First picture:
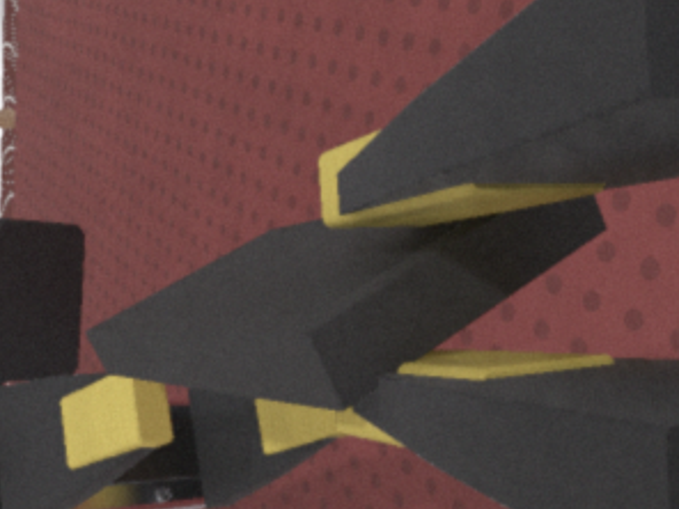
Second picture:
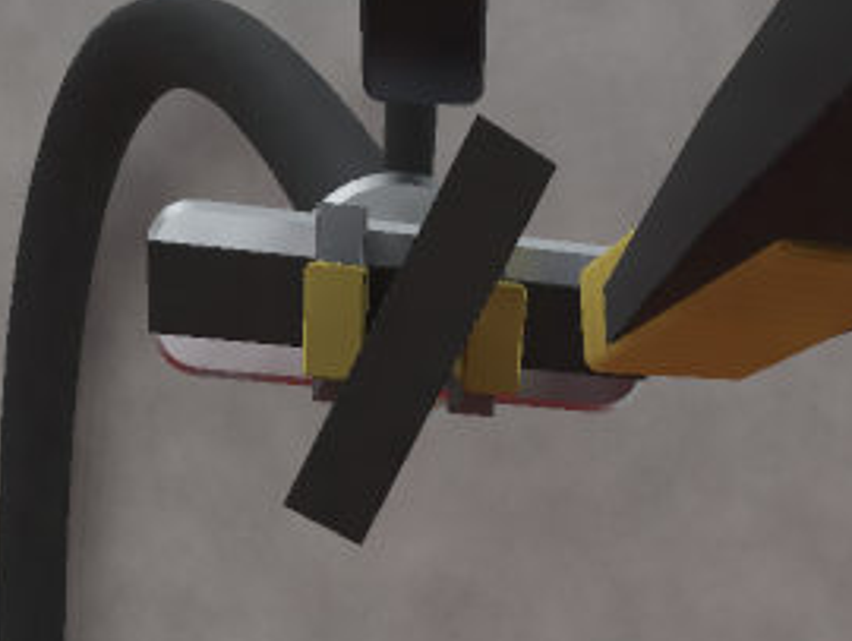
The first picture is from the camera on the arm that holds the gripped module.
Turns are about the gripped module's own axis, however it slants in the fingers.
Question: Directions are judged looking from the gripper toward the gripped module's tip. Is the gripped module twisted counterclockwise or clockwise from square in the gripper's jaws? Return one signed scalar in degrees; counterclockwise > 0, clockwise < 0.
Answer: 24
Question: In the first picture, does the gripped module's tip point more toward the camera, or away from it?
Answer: Away
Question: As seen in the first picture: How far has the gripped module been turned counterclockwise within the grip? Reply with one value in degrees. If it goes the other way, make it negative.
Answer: 24
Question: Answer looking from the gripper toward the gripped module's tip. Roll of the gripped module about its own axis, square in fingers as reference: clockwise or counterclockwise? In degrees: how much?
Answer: 24° counterclockwise
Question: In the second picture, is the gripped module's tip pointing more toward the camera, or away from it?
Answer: Toward
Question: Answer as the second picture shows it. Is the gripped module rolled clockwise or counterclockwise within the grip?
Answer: Clockwise
